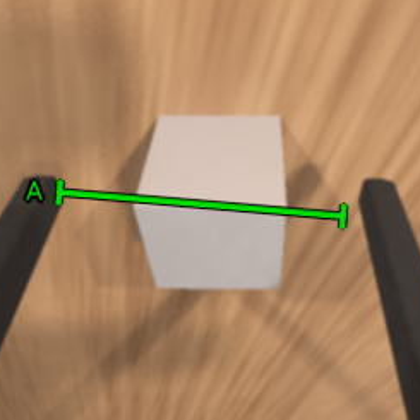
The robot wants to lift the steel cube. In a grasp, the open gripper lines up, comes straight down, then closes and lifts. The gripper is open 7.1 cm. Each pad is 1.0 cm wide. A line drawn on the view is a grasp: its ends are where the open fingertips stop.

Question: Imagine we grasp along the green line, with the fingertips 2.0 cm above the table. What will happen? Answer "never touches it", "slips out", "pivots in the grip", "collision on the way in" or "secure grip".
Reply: secure grip
